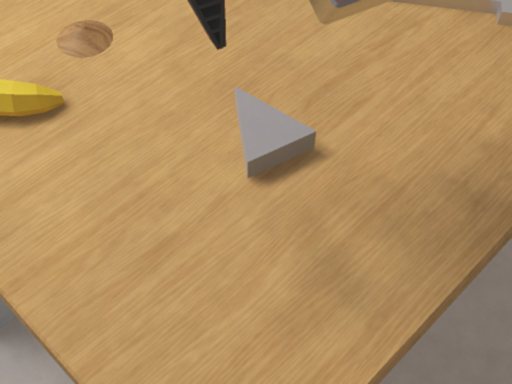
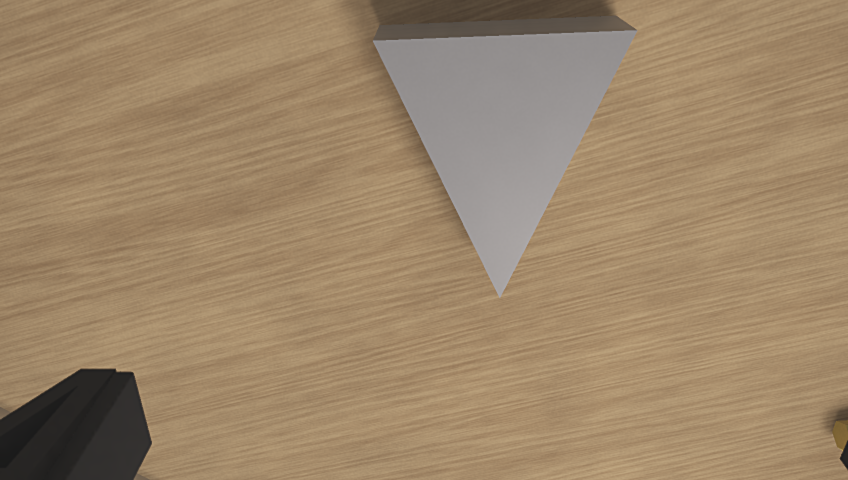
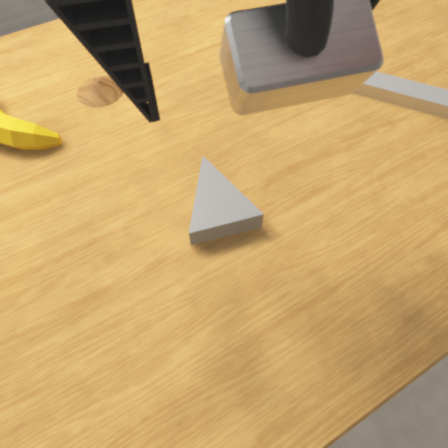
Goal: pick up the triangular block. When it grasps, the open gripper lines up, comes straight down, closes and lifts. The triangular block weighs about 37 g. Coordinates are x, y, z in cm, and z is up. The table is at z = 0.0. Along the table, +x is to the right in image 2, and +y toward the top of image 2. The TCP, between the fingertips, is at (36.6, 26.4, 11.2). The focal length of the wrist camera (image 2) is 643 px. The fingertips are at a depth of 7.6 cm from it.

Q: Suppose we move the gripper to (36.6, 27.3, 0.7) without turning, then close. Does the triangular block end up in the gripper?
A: Yes.

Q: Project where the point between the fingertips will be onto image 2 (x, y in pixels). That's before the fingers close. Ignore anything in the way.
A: (463, 92)

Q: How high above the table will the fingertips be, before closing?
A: 0.7 cm
